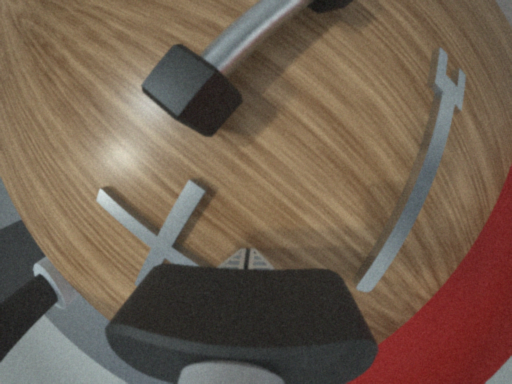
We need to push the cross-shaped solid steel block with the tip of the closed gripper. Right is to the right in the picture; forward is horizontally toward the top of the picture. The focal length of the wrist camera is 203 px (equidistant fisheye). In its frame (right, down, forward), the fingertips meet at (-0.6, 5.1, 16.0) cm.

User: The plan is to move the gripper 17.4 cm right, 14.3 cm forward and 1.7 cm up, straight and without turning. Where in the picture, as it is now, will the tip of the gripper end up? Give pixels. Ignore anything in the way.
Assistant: (448, 96)

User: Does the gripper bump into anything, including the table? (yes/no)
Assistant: no

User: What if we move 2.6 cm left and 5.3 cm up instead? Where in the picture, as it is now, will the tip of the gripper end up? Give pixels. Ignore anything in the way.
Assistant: (201, 294)

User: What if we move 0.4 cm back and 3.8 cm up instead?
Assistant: (245, 287)
